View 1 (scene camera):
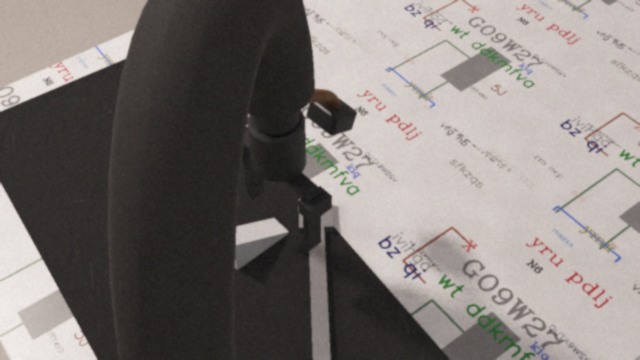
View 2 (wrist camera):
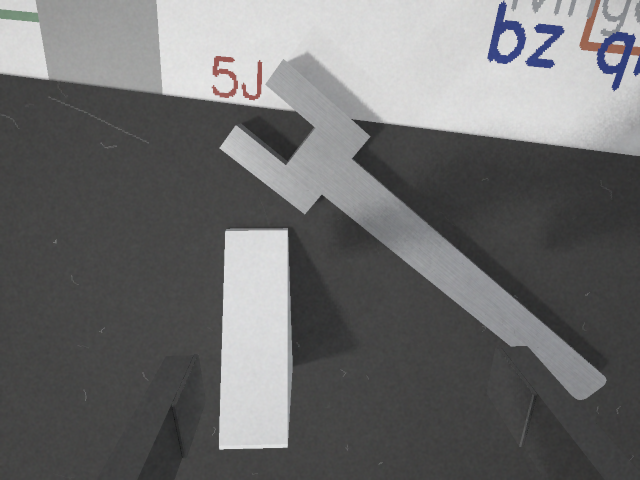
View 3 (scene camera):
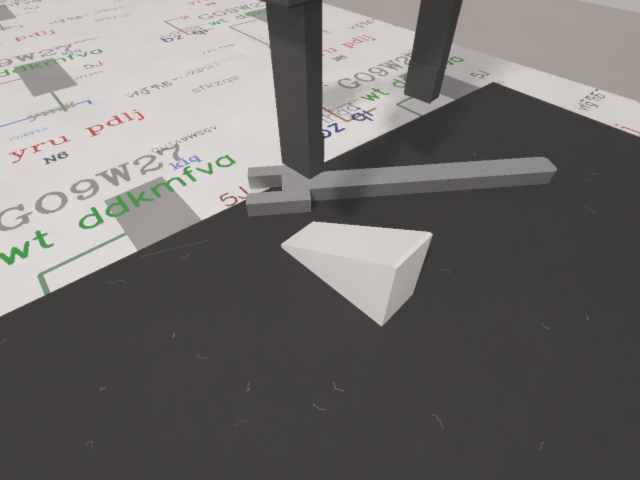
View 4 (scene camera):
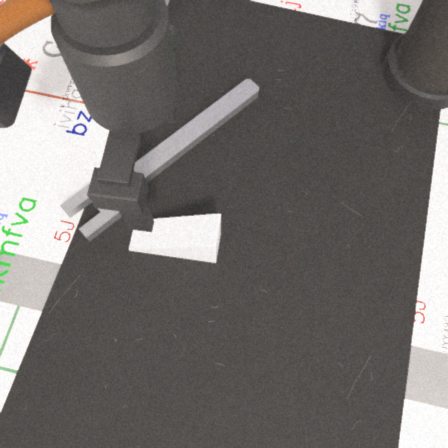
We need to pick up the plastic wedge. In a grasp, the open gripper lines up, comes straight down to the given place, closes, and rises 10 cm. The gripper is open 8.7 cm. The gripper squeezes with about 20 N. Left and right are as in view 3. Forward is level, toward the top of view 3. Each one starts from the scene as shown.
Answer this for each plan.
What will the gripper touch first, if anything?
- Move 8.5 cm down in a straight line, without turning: The plastic wedge
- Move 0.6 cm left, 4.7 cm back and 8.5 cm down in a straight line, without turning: The table
